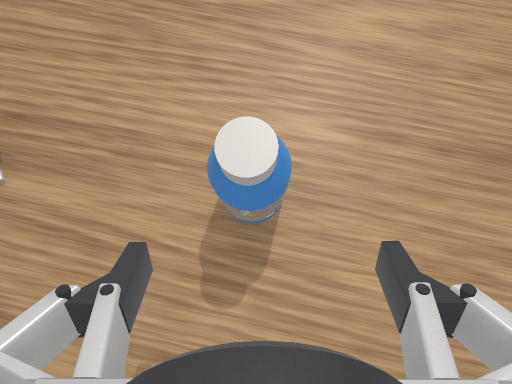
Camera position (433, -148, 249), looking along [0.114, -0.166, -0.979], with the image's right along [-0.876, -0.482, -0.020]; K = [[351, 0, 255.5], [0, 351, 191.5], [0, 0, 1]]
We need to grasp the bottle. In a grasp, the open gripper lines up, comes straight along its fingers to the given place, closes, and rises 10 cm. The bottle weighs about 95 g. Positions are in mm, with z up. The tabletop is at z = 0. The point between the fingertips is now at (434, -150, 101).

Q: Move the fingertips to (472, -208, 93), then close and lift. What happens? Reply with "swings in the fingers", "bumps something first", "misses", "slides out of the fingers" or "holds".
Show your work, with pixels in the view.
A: Open fingertips: (152, 111) and (351, 109)
Their height above the table: 93 mm
Way in: clear.
The fingers overlap it by 23 mm from their tips.
Width at the pads: 27 mm
Once gripped, the pads press on it about 5° from head-on.
Weight: about 95 g
Center of mass: (250, 178)
The pads can hold that.
Answer: holds
